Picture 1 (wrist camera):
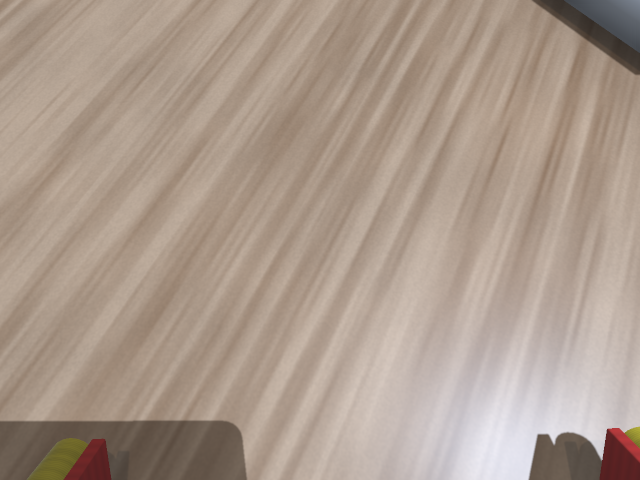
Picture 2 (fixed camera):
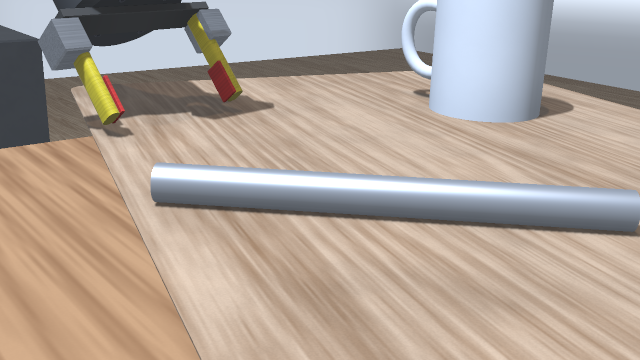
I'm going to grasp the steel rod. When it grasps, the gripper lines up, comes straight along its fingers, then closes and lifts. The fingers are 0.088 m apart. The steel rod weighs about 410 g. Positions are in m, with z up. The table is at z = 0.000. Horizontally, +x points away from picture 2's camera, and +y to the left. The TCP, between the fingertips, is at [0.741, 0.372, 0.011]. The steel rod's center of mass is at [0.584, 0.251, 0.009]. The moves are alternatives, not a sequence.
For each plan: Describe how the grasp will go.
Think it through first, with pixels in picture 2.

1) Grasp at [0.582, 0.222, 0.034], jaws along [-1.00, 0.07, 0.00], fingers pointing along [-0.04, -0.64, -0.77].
Open fingertips: [474, 177] and [449, 121]
Their height above the table: 0.034 m
Way in: clear.
Between the pads: nothing. They close 0.015 m short of it.
Answer: The fingers miss it, and close on air.

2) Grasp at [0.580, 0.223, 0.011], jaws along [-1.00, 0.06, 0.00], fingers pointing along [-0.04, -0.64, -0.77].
Open fingertips: [466, 237] and [441, 168]
Their height above the table: 0.011 m
Way in: clear.
The fingers overlap it by 0.015 m from their tips.
Width at the pads: 0.017 m
Once gripped, the pads press on it about 5° from head-on.
Weight: about 410 g
Center of mass: [388, 196]
The pads can hold that.
Answer: It's held firmly, and lifts cleanly.
